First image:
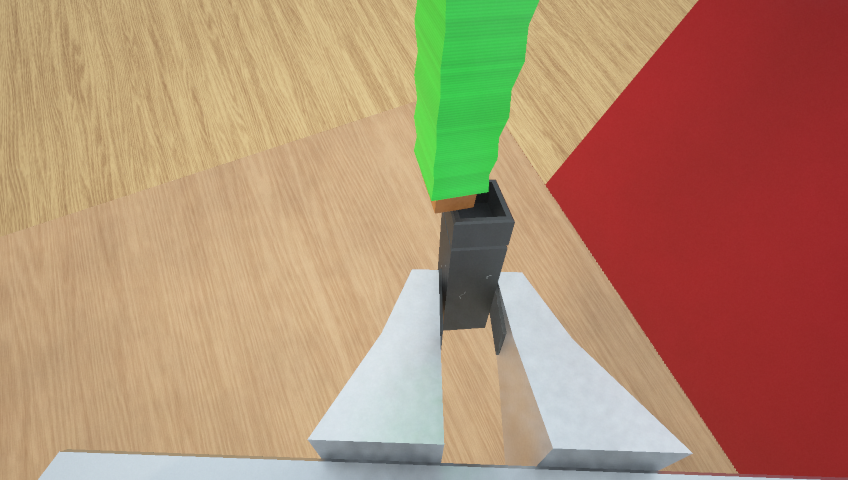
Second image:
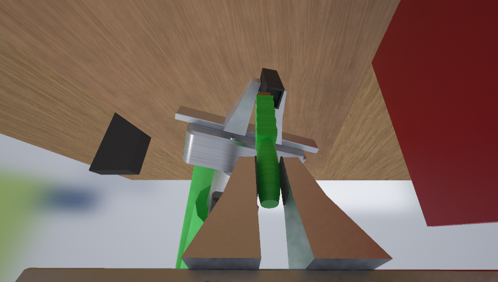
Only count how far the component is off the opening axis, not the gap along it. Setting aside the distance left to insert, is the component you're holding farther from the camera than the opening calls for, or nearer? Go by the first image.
Nearer
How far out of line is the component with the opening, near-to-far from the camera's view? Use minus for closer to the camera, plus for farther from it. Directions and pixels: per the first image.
-2.0 mm
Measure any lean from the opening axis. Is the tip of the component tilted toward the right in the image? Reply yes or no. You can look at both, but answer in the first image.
no
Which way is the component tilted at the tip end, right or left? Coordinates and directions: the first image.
Left
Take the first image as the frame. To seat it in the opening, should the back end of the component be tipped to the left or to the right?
left
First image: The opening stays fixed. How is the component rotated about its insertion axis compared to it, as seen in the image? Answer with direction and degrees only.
counterclockwise 9.0 degrees
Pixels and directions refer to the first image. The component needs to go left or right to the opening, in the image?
Right
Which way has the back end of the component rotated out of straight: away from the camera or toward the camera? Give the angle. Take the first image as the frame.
Toward the camera, 10.2°
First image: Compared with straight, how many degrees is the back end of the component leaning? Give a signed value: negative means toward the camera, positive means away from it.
-10.2°
